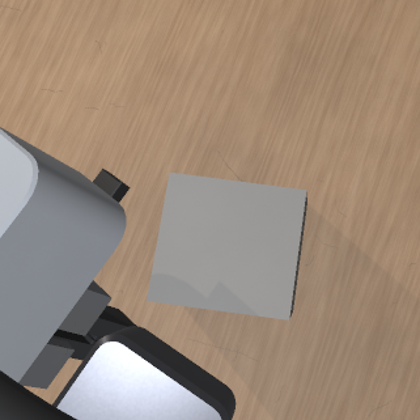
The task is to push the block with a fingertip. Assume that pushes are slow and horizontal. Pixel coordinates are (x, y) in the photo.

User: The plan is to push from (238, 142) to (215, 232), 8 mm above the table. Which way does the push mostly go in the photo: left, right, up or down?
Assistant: down

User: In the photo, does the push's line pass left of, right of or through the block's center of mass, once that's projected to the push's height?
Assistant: Left of it

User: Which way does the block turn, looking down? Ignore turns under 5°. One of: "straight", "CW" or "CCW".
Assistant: CCW
